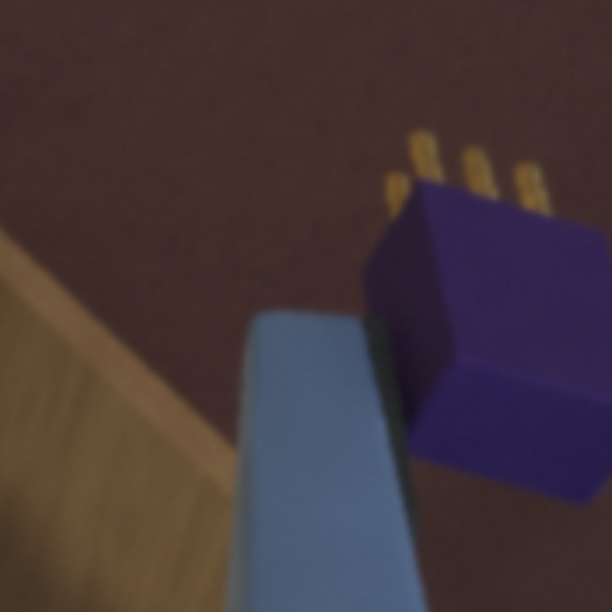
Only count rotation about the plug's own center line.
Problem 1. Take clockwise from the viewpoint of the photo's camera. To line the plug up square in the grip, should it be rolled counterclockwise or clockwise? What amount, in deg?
15° counterclockwise

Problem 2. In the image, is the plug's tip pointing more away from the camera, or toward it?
Away

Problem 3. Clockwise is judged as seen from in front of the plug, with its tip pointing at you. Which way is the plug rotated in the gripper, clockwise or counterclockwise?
Counterclockwise

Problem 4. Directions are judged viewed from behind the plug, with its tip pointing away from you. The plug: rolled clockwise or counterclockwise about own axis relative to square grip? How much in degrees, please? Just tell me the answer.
15° clockwise
